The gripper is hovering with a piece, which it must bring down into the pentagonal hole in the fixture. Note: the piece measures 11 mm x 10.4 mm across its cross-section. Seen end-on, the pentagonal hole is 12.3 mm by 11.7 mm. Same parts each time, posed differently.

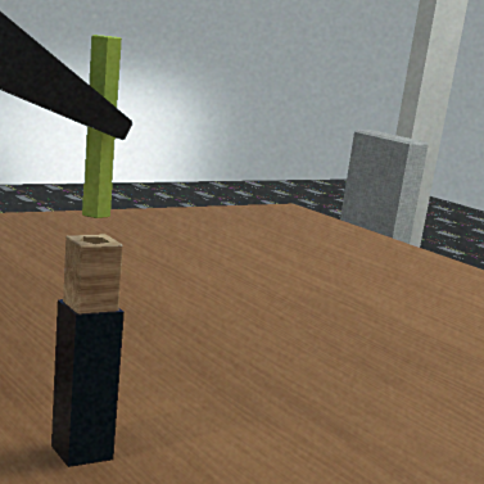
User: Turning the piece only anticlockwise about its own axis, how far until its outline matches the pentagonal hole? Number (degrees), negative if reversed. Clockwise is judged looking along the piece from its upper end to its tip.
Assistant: 0
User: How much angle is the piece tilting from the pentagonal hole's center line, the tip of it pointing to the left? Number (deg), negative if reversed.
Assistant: 0

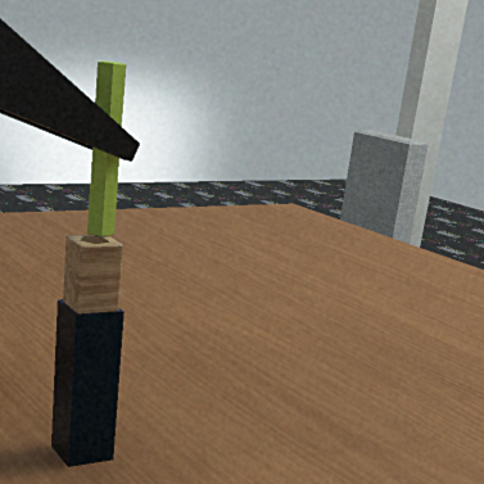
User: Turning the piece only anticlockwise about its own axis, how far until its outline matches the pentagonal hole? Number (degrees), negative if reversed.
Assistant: -1
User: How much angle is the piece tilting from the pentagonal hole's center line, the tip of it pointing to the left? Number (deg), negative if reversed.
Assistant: 0

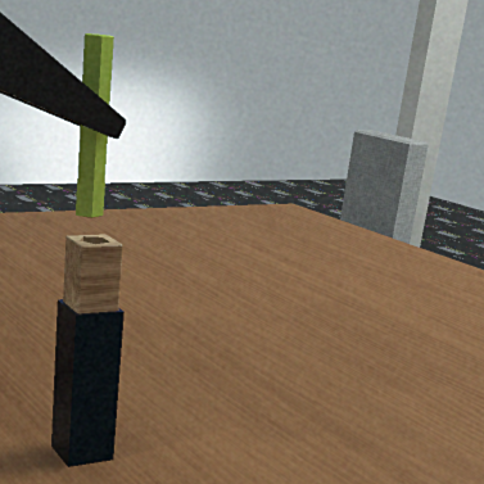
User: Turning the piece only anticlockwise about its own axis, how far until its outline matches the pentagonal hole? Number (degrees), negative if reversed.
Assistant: -9
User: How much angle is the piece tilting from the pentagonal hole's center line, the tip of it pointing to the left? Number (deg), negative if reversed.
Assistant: 0

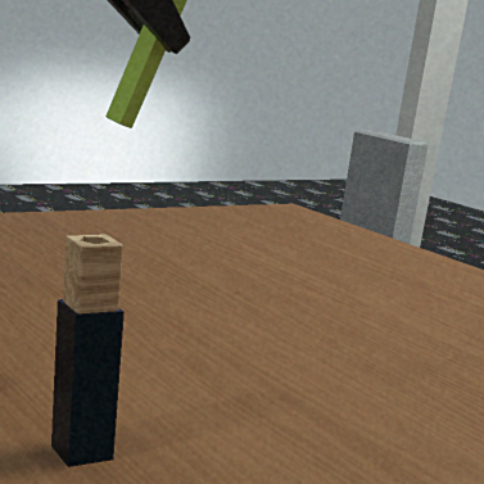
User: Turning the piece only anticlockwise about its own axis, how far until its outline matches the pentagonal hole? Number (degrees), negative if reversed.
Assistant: 0
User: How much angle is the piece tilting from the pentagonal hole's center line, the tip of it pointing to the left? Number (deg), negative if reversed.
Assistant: 20

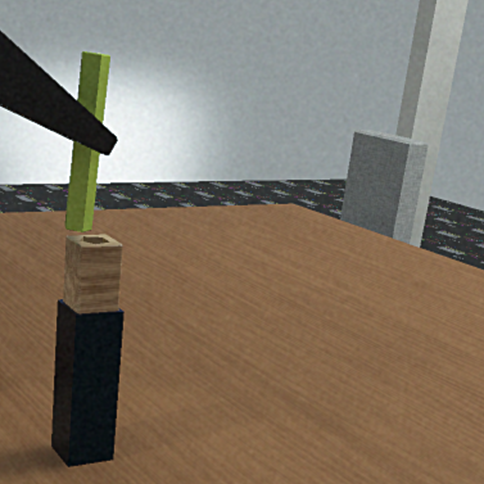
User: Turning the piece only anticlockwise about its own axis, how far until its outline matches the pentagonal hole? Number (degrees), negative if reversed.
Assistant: -18
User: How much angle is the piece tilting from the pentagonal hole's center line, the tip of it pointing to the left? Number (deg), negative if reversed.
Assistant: 3

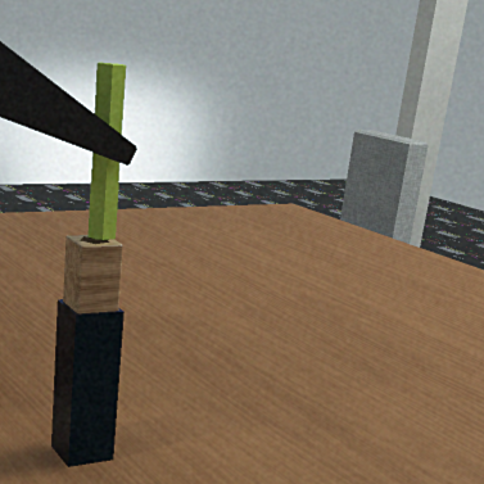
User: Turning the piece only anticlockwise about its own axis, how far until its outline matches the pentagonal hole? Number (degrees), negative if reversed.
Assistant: 0
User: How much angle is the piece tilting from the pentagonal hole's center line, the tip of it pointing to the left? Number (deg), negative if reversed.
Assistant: 0

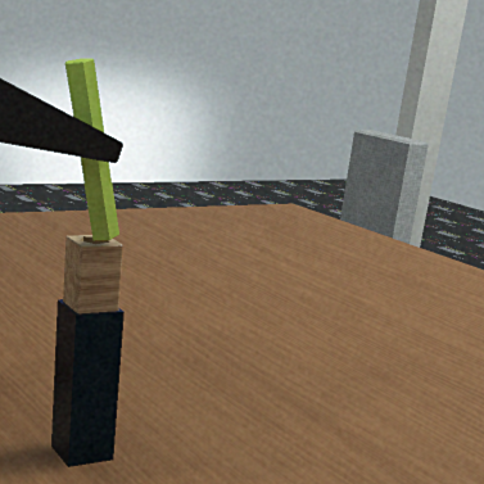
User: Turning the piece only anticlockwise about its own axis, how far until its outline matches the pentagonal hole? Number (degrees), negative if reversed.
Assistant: -14
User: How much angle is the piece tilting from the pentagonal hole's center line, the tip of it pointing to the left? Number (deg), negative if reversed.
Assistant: -12

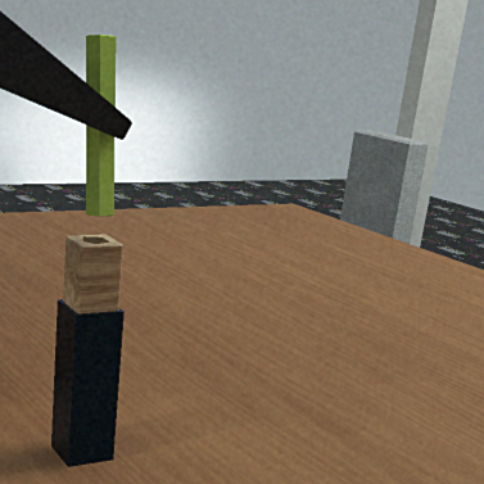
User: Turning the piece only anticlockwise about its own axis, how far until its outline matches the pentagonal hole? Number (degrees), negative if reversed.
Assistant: 10
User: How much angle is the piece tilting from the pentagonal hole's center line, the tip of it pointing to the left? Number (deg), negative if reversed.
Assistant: -3
